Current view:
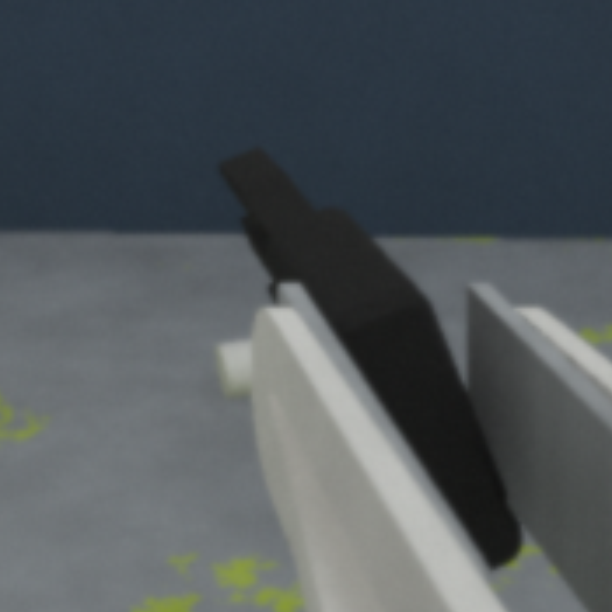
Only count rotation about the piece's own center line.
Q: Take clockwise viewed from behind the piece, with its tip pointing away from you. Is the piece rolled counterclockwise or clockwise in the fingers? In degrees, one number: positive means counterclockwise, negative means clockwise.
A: 22

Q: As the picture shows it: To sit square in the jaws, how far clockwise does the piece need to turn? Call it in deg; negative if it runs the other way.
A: 22

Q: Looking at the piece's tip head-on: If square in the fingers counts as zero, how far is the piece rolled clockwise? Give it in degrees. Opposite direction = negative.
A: 22
